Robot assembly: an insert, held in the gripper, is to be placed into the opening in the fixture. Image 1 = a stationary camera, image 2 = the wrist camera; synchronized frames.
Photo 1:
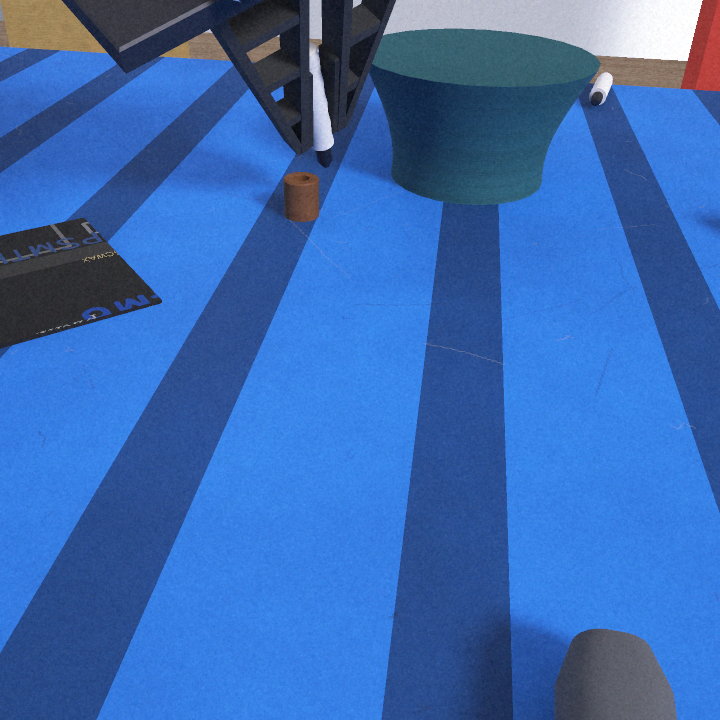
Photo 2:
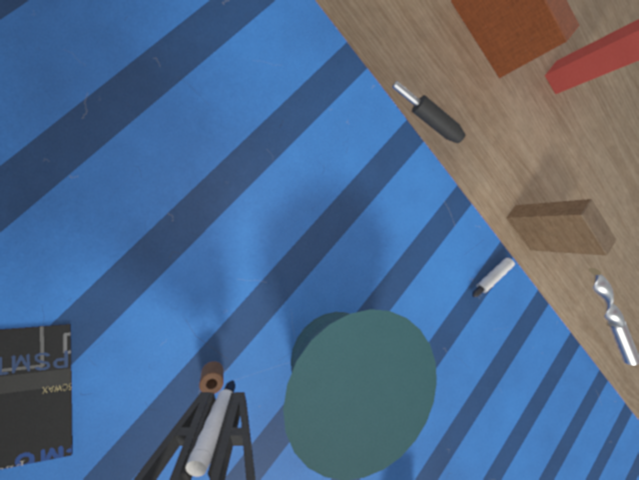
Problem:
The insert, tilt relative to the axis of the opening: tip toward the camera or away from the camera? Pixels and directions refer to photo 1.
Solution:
Away

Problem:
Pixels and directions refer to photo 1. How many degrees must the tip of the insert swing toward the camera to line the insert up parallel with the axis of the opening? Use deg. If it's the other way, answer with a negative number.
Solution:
21

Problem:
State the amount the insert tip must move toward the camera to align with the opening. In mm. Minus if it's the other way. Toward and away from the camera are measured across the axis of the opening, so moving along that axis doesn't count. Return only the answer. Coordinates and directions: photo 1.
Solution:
4.9

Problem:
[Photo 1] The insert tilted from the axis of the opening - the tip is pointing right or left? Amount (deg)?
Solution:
Right, 9 degrees

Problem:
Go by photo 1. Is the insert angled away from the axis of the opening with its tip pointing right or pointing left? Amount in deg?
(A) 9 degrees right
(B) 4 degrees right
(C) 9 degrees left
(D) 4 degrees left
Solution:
A

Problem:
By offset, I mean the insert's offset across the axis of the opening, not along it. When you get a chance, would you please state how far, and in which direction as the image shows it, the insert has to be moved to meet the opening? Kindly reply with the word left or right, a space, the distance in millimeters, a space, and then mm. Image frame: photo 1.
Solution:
left 7.0 mm

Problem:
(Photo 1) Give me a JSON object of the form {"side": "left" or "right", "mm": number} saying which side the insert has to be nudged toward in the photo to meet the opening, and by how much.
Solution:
{"side": "left", "mm": 7.0}
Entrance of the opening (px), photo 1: [301, 177]
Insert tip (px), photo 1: [326, 165]
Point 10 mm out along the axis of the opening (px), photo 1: [300, 142]
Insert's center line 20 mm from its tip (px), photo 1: [314, 106]
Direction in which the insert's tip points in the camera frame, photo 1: [0.11, 0.57, 0.82]
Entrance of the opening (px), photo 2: [211, 384]
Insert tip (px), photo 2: [232, 382]
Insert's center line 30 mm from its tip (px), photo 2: [204, 447]
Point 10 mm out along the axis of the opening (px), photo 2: [210, 396]
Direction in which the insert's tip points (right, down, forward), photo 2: [0.00, -0.25, 0.97]
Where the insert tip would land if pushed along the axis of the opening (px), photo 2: [232, 379]
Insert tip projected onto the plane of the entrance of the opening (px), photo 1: [326, 171]

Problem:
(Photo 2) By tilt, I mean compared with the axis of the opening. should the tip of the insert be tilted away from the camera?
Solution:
yes

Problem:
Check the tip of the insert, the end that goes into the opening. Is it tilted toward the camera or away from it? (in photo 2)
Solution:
Toward the camera
